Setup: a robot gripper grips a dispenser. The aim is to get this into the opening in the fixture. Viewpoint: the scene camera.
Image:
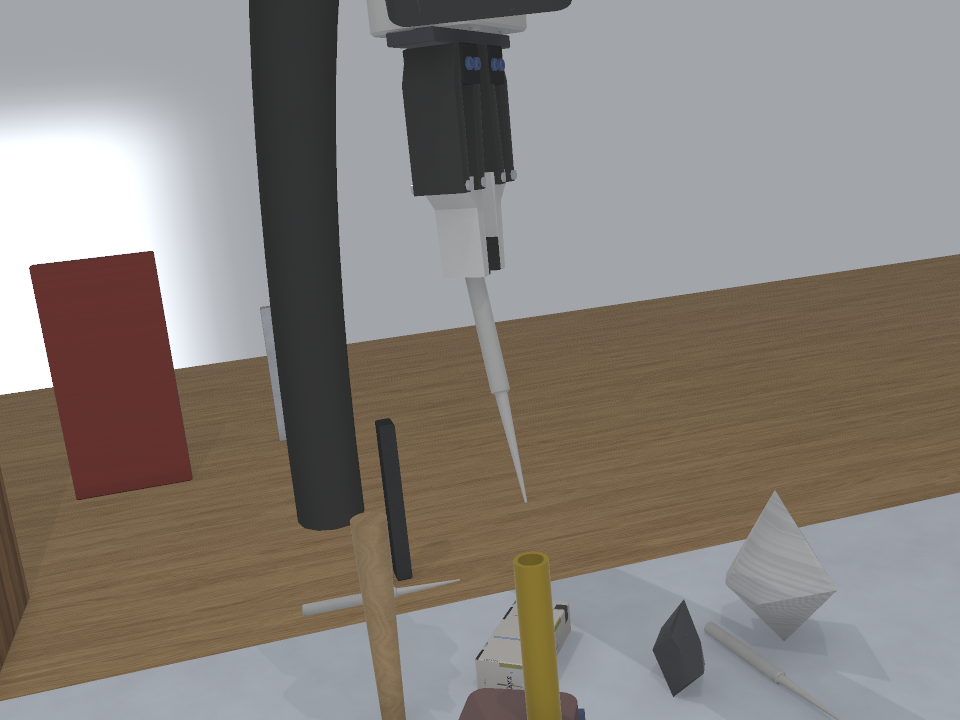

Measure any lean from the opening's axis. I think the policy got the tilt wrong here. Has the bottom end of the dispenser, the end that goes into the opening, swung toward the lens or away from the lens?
toward

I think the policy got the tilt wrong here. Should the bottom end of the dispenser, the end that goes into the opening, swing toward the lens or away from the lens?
away

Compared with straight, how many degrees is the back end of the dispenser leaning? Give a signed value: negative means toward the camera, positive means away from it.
+17°

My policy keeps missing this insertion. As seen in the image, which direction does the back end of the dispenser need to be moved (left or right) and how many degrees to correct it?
Right, 8 degrees

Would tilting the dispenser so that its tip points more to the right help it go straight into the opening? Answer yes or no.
no

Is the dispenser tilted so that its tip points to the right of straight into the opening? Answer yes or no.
yes

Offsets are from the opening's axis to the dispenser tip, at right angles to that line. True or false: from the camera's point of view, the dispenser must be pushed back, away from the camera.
False

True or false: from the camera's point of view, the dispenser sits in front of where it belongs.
False
